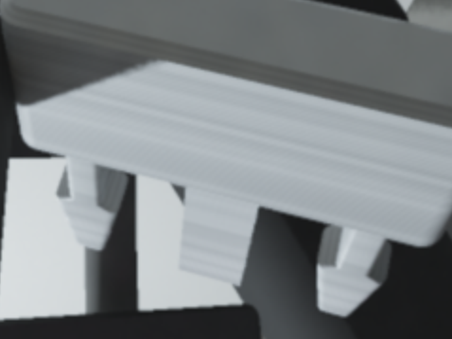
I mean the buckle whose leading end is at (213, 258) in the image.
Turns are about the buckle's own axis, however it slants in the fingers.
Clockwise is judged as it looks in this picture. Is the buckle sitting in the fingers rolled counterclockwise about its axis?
No
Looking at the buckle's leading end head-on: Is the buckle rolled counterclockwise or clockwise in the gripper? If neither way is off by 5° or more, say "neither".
Counterclockwise
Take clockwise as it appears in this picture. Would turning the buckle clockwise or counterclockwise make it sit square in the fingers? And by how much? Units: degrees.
15° counterclockwise
